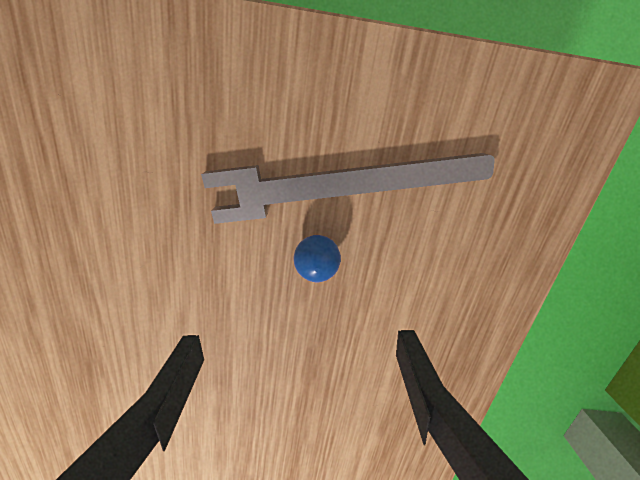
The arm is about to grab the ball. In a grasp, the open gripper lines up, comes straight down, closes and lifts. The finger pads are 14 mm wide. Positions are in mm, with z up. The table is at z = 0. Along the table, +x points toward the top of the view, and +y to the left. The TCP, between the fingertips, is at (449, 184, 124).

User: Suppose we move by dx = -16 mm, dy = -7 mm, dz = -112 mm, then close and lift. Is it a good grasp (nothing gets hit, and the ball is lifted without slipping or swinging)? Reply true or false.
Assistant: true
